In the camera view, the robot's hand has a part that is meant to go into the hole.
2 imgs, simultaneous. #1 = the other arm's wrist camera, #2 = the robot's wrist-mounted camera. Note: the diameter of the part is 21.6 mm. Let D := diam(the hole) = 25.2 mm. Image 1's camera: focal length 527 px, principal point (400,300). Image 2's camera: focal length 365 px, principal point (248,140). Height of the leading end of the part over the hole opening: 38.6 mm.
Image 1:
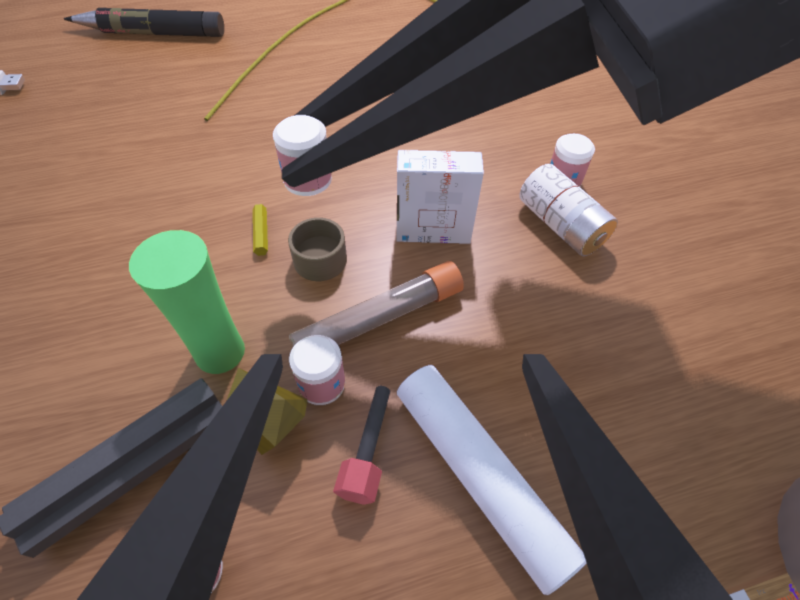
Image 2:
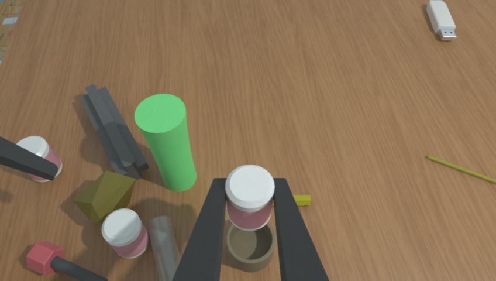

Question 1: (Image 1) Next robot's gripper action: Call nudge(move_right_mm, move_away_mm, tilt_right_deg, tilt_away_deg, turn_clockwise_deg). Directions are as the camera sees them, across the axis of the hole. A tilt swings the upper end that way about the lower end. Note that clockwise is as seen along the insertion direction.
nudge(-0.8, 1.1, 0, 0, 0)
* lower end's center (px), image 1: (308,182)
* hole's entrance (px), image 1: (316,237)
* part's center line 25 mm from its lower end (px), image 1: (300,136)
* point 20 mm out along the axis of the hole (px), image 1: (311,210)
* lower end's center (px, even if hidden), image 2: (249,211)
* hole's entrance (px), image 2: (250,238)
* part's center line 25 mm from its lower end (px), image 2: (249,187)
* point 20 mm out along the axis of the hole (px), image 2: (251,224)
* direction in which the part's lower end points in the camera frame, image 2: [-0.01, 0.58, 0.81]
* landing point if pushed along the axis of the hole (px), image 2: (249,239)
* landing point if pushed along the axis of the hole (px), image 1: (318,238)
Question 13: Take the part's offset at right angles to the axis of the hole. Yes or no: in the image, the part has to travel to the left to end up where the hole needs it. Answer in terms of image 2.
No
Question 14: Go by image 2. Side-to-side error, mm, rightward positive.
-1.1 mm
